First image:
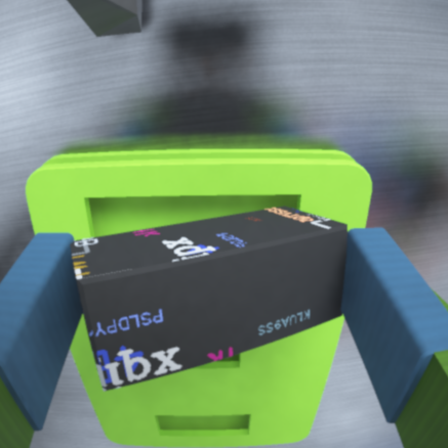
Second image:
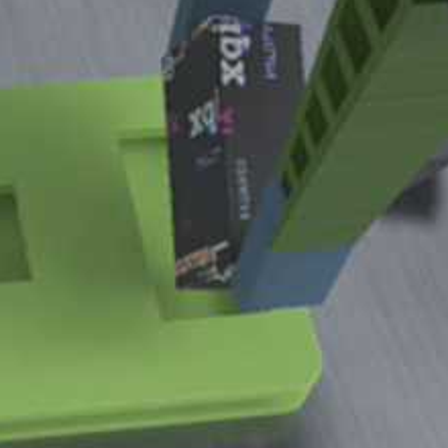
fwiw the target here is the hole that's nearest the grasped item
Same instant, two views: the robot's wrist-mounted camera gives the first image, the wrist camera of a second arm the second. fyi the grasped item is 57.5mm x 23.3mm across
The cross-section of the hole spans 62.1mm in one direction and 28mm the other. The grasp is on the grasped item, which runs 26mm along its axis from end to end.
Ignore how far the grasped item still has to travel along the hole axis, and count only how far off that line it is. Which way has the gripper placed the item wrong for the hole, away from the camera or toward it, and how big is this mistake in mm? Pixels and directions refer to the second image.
Away from the camera, 0.7 mm.
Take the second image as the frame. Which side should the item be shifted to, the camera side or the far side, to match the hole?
The camera side, 0.7 mm.
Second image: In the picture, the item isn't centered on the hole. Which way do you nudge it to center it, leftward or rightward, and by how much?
Leftward, 1.3 mm
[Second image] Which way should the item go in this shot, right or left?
It should go left.
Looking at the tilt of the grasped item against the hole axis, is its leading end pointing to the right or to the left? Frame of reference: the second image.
Left
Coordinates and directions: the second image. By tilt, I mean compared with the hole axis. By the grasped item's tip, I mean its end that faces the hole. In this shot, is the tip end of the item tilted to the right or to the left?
It's tilted to the left.
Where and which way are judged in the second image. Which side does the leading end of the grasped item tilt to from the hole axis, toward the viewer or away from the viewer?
Away
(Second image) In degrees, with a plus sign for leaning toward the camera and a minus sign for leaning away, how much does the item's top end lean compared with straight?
+16°
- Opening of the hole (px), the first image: (192, 239)
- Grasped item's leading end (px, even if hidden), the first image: (190, 265)
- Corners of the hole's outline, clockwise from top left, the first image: (84, 197), (301, 194), (292, 275), (98, 277)
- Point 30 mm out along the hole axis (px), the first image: (188, 305)
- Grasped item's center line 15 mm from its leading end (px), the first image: (214, 286)
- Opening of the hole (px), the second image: (190, 217)
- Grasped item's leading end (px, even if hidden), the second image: (209, 176)
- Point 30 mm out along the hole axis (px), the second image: (215, 138)
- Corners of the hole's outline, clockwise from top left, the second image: (116, 130), (216, 123), (270, 312), (161, 322)
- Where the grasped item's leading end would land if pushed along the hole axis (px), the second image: (195, 217)
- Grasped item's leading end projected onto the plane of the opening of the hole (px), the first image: (192, 234)
